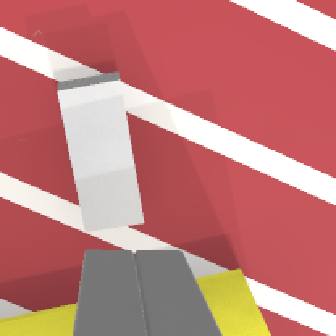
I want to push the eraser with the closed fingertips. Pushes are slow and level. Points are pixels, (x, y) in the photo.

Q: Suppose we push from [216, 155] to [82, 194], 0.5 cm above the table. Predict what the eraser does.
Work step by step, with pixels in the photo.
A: In the photo, it goes mostly left.
The center of mass is at [101, 153].
The push's line passes below the center of mass.
Pushing left, below the center of mass, turns it clockwise.
Answer: It slides, and turns clockwise by about 50° (seen from above).
